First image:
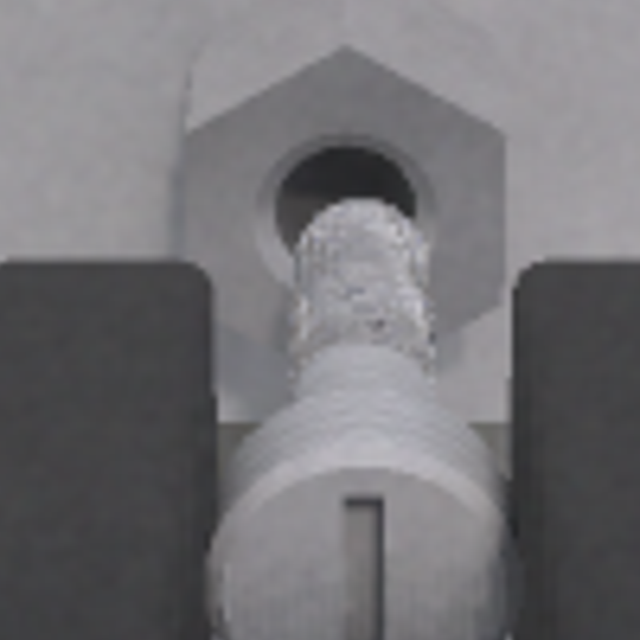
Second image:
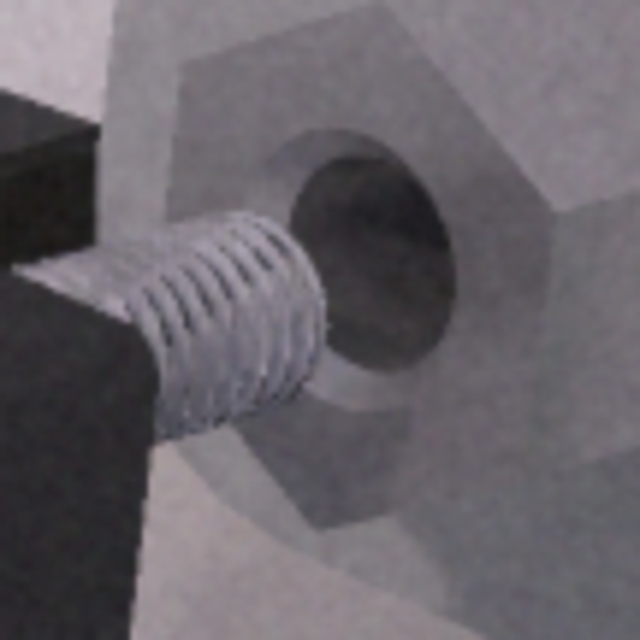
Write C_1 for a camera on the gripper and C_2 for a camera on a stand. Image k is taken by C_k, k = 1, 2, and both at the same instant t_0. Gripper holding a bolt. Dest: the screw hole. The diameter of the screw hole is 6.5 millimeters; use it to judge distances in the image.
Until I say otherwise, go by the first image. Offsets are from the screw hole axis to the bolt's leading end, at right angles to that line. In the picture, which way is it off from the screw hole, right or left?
right
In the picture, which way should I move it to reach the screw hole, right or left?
left
